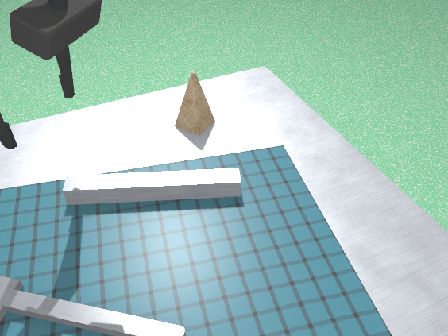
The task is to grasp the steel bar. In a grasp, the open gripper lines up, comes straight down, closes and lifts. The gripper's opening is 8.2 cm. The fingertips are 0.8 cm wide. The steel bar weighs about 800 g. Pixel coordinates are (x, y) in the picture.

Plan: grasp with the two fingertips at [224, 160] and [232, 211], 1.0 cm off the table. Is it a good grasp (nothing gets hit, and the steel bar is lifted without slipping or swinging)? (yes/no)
no
